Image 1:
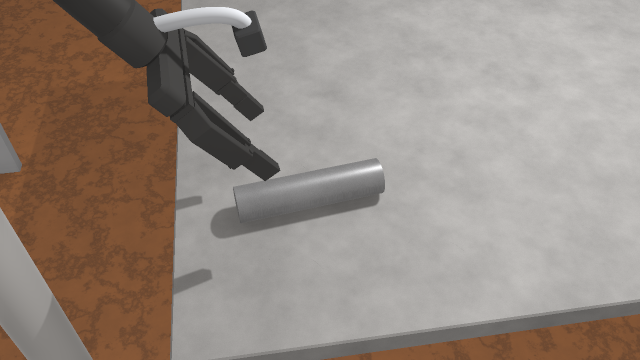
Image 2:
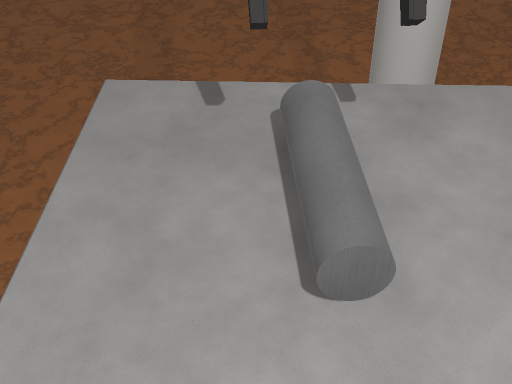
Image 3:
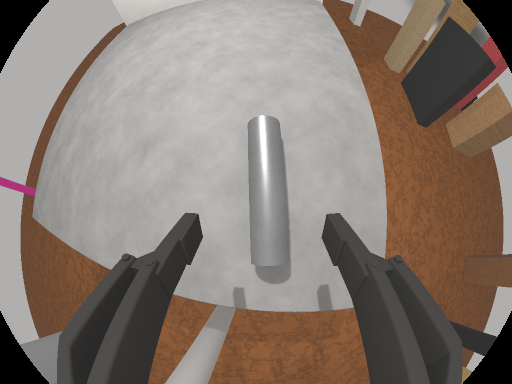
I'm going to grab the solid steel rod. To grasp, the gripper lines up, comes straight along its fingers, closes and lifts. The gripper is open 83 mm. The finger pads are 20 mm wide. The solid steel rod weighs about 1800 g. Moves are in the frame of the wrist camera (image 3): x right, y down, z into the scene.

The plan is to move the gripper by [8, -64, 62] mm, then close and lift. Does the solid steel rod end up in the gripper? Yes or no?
No

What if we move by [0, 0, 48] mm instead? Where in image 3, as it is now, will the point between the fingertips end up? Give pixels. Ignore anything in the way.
[260, 216]

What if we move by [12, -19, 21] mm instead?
[276, 197]

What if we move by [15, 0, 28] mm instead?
[279, 220]

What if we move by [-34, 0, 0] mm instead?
[211, 226]
